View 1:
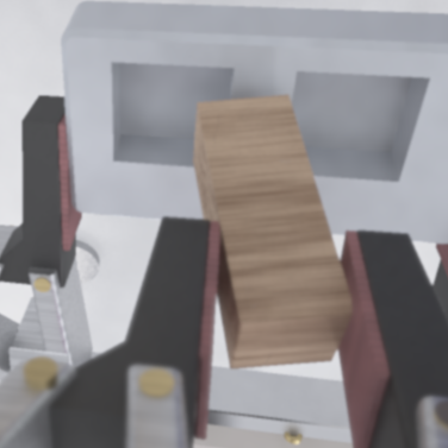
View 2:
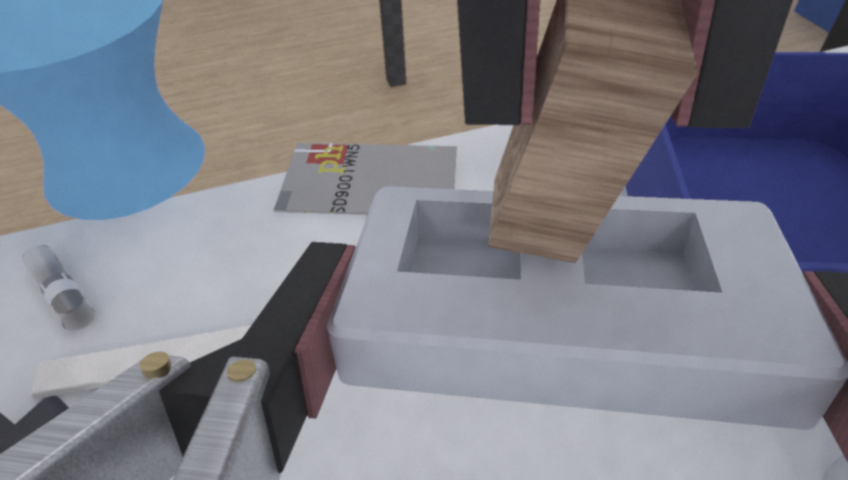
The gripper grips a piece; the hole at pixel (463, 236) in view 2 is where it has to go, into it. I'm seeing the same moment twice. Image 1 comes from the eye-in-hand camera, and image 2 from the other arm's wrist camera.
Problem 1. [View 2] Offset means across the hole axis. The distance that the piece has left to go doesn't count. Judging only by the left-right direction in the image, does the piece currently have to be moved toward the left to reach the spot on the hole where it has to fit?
Yes
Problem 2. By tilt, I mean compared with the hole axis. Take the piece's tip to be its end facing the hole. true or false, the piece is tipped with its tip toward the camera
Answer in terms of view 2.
false
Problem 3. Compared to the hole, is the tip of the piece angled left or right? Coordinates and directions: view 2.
Left.
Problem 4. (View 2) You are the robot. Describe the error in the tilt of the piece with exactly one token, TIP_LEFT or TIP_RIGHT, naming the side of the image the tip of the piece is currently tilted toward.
TIP_LEFT
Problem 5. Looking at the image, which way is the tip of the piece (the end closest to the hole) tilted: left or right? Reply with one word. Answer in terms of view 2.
left
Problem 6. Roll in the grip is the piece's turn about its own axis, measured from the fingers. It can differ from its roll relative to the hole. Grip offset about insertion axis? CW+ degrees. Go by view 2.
+2°
